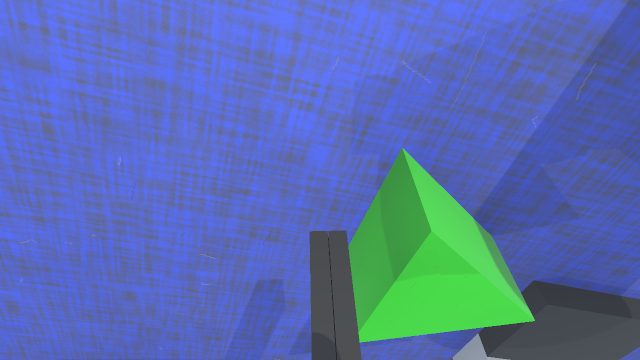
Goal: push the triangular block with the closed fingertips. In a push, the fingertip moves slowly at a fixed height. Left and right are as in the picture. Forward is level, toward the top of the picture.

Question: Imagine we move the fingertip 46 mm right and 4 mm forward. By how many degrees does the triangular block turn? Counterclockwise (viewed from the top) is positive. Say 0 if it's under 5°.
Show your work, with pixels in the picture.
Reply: The push goes from (327, 255) to (495, 241).
In the picture, it goes mostly right.
The center of mass is at (423, 257). Projected to the push's height, it's at (433, 287).
The push's line passes above the center of mass.
Pushing right, above the center of mass, turns it clockwise.
Answer: -48

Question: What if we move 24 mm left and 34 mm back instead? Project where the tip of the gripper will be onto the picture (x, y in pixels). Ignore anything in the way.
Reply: (254, 323)

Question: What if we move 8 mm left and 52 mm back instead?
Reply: (304, 350)

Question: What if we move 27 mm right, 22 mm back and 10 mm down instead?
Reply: (406, 271)

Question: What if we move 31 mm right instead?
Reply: (440, 252)

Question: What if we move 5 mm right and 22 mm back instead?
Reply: (341, 301)

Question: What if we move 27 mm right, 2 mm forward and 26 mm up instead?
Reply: (455, 335)
